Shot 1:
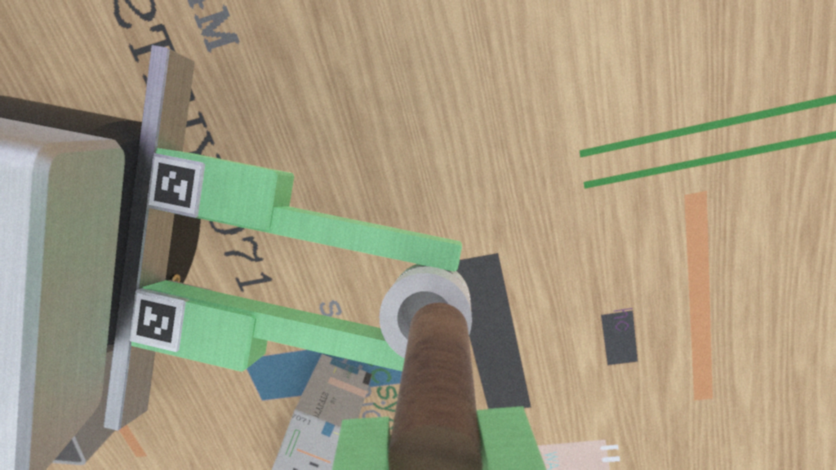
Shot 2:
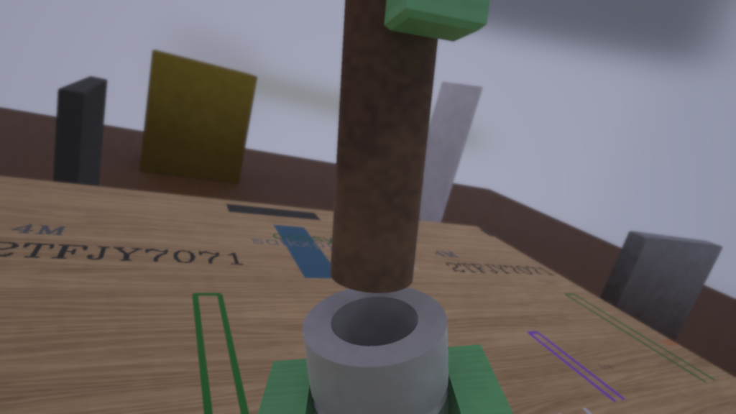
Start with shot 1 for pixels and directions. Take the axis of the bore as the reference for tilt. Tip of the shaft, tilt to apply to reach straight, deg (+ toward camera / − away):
-8°
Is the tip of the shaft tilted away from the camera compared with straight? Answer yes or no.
no
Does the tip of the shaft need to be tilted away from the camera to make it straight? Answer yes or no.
yes
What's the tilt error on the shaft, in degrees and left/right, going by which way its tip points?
4° left
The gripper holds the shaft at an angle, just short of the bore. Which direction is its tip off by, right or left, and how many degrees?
Left, 4 degrees
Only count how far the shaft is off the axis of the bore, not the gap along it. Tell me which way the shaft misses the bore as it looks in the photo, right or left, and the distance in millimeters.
Right, 4 millimeters
